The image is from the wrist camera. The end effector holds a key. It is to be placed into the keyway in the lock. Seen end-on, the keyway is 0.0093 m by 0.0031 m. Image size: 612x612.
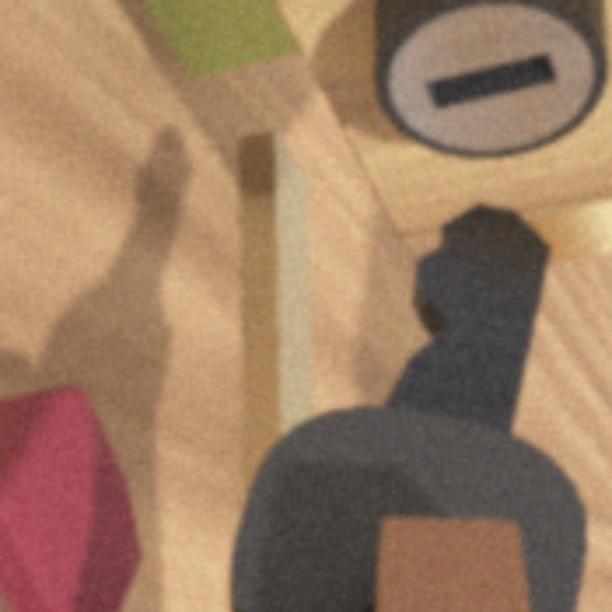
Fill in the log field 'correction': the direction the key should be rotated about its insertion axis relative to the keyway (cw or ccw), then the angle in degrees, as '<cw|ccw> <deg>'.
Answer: ccw 22
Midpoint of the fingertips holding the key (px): [437, 568]
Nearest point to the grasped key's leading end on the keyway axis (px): [494, 221]
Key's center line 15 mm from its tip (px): [455, 374]

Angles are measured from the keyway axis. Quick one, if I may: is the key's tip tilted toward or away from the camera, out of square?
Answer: Away
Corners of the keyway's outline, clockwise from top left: [423, 81], [548, 51], [558, 80], [435, 109]
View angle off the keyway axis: 48 degrees
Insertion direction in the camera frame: [0.01, -0.94, 0.34]
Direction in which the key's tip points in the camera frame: [0.21, -0.83, 0.51]
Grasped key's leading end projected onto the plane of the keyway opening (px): [490, 79]
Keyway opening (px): [490, 81]
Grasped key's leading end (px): [493, 220]

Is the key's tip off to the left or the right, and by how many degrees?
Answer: The right, 11°
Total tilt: 16 degrees
